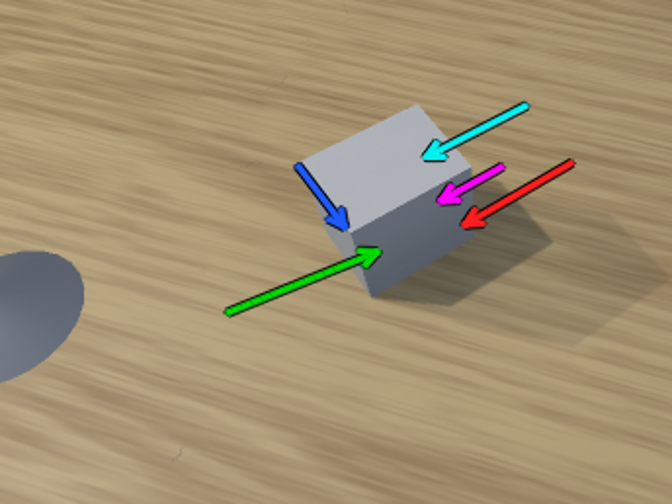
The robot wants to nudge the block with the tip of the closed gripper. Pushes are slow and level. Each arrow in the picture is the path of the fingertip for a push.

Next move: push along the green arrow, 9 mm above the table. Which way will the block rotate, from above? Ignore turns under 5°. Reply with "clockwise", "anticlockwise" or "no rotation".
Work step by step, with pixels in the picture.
The push goes from [228, 312] to [376, 252].
In the picture, it goes mostly right.
The center of mass is at [394, 201]. Projected to the push's height, it's at [397, 218].
The push's line passes below the center of mass.
Pushing right, below the center of mass, turns it counterclockwise.
Answer: anticlockwise
